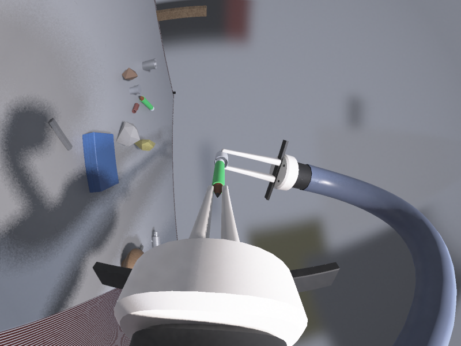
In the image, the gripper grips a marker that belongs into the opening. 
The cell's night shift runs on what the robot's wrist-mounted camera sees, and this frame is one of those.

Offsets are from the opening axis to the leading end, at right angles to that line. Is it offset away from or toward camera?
Toward
